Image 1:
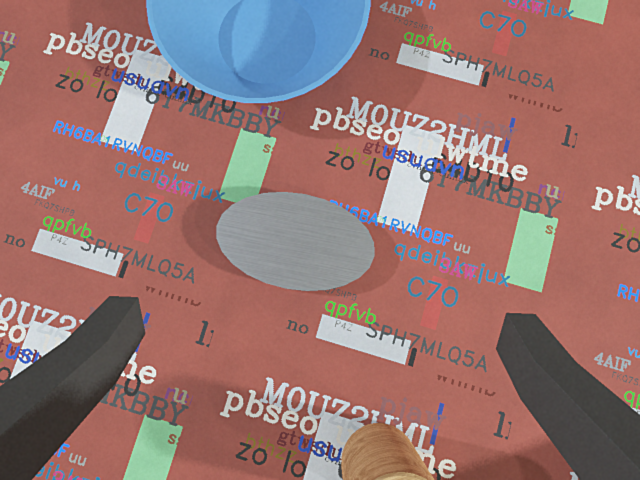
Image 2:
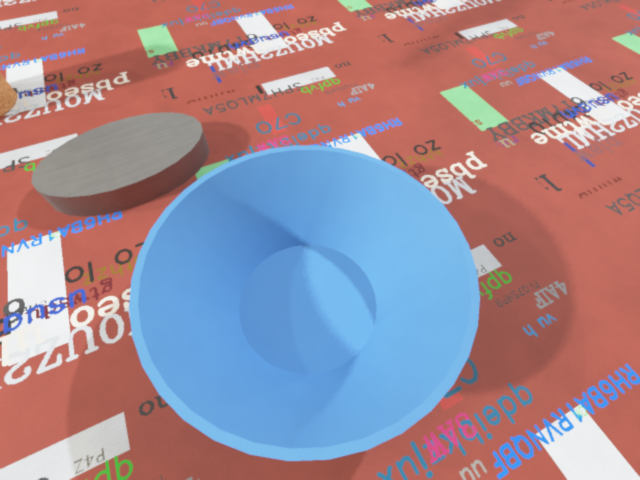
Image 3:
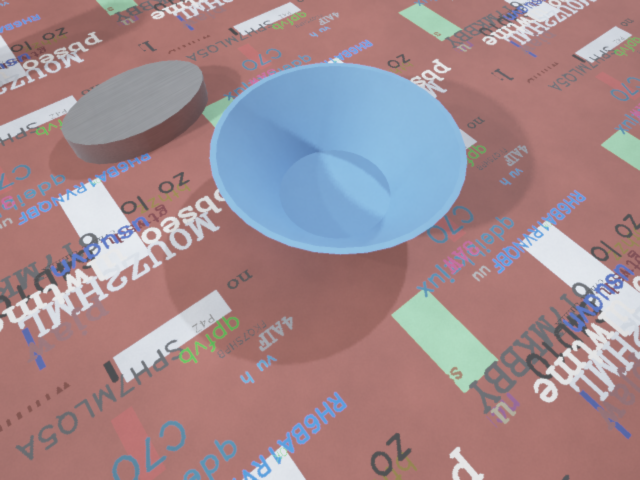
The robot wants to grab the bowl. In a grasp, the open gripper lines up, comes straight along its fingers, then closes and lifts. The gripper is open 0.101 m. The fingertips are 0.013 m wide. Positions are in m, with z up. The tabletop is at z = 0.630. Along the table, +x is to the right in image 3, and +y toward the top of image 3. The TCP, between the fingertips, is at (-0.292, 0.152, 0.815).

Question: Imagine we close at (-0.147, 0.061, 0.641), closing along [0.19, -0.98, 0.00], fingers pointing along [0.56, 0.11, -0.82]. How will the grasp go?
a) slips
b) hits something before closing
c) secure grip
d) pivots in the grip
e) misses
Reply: a

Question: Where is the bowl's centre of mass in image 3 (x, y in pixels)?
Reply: (336, 174)
